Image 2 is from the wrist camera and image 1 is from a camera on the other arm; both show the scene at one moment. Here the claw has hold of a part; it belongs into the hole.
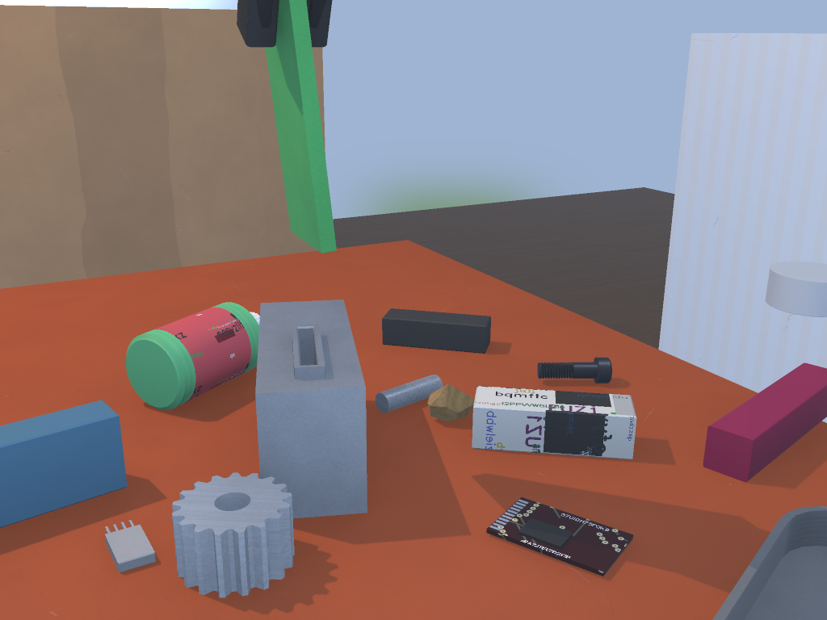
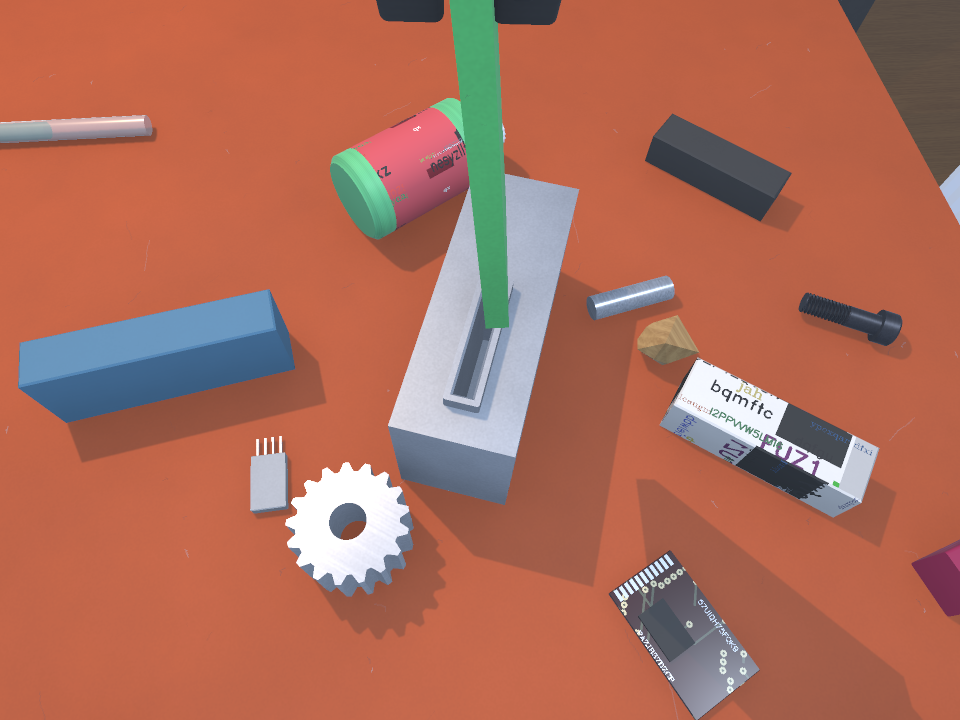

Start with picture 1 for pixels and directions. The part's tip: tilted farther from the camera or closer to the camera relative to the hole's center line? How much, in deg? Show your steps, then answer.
If it were straight, the part would be seen about 77° from end-on
It's seen about 77° from end-on
Its top leans 77 - 77 = 0°
Answer: 0°

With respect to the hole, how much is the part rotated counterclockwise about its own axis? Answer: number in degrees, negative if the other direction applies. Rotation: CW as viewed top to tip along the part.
+14

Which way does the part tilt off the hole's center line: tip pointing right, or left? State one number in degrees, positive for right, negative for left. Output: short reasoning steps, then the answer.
Tip at (312, 240)
50 mm back along its center line: (292, 91)
If it were straight, that would be at (307, 90)
The difference has a component of 14.8 px left
At about 3.11 px/mm, that's 14.8 / 3.11 = 4.8 mm
Its top leans asin(4.8 / 50) = 6° that way, so its tip points right
Answer: +6
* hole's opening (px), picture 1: (307, 344)
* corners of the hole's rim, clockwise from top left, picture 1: (298, 327), (313, 326), (317, 363), (301, 364)
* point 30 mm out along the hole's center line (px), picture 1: (304, 263)
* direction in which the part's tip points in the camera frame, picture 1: [0.09, 0.94, 0.33]
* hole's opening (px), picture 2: (480, 335)
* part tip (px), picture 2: (496, 259)
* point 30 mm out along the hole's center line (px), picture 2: (483, 274)
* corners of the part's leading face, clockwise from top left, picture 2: (485, 198), (505, 197), (509, 328), (485, 328)
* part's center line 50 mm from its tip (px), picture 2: (483, 76)
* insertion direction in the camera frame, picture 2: [-0.03, 0.46, 0.89]
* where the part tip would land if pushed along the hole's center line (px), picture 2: (489, 338)
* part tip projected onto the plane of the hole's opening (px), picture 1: (315, 344)

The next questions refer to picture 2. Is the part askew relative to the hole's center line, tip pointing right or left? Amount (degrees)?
right, 5°

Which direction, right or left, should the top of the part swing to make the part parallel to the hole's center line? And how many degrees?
right, 5°
